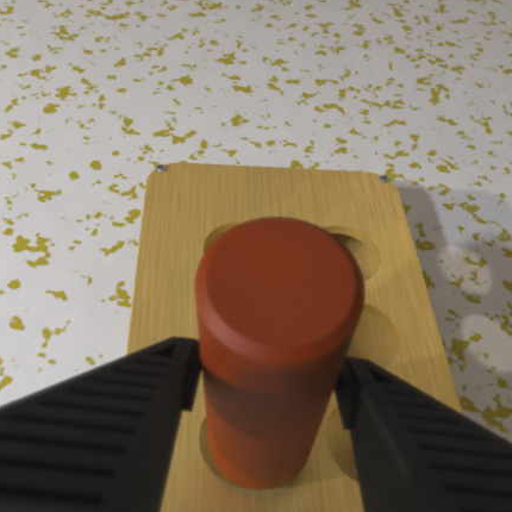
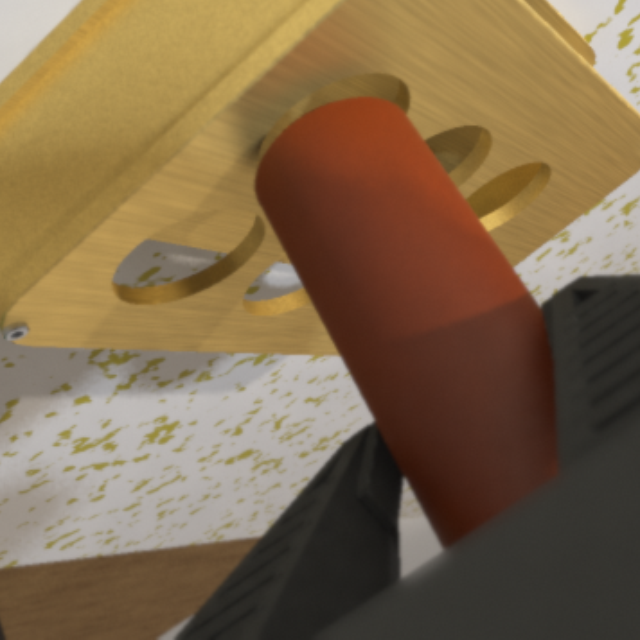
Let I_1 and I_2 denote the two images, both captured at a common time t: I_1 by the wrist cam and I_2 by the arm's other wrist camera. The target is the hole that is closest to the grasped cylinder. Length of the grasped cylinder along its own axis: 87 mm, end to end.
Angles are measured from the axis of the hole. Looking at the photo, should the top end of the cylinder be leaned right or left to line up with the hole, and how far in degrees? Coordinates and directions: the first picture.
Right, 2°

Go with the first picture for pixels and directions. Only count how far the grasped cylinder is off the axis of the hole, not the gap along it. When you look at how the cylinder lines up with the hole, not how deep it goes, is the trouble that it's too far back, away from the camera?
No

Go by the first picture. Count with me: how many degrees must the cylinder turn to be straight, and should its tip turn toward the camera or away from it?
9 degrees, toward the camera.

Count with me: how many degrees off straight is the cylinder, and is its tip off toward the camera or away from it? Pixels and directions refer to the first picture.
9 degrees, away from the camera.

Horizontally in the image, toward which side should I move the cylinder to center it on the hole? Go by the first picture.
The left.

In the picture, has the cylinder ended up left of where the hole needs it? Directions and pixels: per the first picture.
No
